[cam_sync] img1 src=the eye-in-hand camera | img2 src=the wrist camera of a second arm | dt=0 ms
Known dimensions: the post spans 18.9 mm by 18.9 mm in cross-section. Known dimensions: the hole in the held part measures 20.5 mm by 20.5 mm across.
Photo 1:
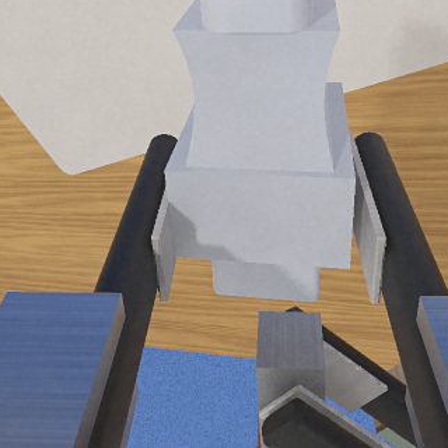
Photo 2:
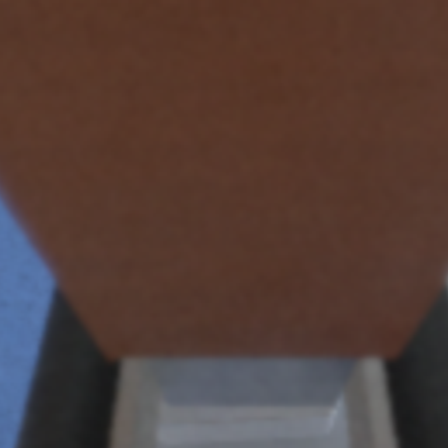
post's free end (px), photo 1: (289, 338)
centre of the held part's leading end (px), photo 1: (268, 260)
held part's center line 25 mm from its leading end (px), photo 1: (267, 185)
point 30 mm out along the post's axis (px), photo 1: (287, 258)
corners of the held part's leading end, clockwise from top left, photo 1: (227, 224), (317, 229), (318, 303), (212, 295)
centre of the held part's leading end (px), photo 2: (234, 323)
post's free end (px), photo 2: (251, 324)
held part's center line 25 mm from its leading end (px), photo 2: (240, 356)
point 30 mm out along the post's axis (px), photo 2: (251, 364)
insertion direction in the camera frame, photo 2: [-0.03, -0.37, -0.93]
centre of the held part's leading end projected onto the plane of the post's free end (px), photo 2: (231, 280)
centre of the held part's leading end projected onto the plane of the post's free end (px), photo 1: (271, 331)
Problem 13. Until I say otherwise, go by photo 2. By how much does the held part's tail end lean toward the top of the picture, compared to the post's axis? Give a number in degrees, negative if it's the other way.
-1
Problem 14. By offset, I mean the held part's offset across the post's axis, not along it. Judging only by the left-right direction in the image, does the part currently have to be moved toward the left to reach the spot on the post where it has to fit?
No
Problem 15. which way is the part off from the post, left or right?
left
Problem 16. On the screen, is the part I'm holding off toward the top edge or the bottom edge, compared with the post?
top
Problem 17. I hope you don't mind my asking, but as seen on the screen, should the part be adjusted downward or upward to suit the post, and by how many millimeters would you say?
Downward, 5.3 mm
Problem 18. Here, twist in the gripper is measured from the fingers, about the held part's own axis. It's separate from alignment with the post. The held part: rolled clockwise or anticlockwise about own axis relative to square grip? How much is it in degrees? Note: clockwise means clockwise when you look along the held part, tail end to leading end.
5° clockwise
